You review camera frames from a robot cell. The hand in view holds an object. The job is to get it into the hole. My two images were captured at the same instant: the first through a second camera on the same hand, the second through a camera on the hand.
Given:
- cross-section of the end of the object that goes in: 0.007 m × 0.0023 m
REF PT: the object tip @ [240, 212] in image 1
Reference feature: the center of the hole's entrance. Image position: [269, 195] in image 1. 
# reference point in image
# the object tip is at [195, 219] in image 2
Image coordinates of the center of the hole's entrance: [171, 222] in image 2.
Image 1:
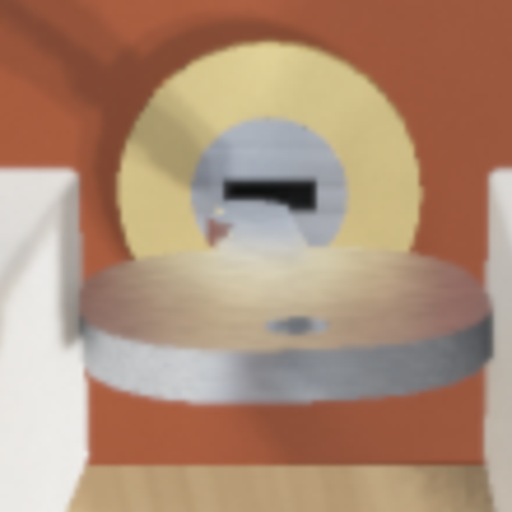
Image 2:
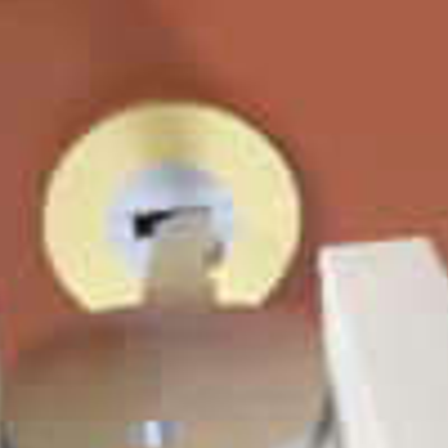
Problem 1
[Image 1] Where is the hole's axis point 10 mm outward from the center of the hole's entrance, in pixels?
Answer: [264, 220]
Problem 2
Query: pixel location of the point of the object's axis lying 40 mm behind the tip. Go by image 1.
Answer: [295, 347]
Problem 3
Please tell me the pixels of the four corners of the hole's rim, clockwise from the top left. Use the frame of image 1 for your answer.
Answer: [223, 177], [315, 178], [315, 212], [223, 211]
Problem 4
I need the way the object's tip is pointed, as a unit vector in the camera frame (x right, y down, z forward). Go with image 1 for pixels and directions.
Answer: [-0.14, -0.22, 0.96]
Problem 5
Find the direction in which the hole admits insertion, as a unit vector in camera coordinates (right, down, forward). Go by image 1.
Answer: [0.00, -0.22, 0.97]
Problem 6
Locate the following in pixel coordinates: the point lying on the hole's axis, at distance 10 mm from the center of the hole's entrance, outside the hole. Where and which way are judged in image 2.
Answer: [177, 269]
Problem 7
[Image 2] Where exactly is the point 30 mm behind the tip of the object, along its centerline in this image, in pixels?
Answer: [168, 379]
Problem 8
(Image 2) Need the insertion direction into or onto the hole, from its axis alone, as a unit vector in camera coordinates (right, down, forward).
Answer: [-0.02, -0.39, 0.92]
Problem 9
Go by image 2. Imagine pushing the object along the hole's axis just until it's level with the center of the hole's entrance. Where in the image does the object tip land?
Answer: [194, 210]
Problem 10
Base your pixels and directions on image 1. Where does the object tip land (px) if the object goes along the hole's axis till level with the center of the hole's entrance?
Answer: [241, 207]
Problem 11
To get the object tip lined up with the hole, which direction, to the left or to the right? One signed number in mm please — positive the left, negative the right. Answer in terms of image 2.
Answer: 2.4
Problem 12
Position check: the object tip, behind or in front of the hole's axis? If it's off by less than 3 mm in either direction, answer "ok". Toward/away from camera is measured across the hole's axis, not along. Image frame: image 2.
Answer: ok
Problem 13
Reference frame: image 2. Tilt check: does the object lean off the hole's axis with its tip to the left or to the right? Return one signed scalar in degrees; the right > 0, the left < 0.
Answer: 8
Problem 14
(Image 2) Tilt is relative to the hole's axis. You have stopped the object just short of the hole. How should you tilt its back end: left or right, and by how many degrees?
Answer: Right, 8°
